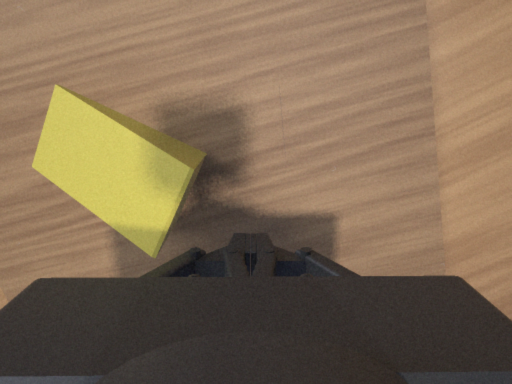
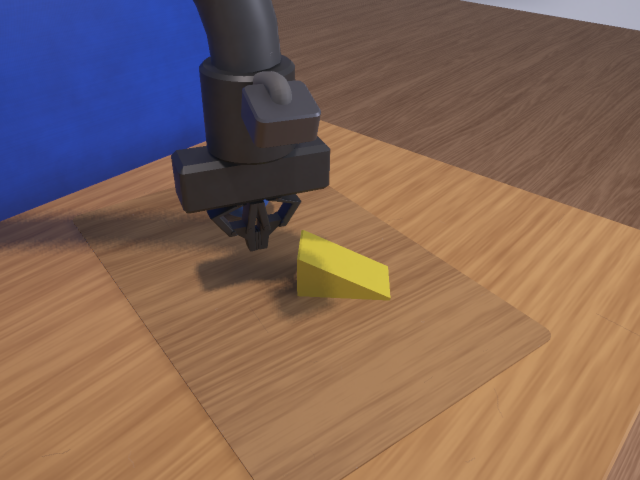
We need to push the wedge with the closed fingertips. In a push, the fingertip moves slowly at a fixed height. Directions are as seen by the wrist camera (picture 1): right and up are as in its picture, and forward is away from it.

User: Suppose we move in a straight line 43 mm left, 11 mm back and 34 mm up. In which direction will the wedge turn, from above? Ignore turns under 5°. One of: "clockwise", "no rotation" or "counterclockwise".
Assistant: counterclockwise

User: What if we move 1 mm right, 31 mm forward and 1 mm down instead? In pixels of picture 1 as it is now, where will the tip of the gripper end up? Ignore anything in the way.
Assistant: (254, 237)

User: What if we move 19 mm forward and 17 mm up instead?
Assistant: (251, 206)

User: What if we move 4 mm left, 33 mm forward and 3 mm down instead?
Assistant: (244, 240)

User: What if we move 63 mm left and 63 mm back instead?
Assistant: (26, 281)
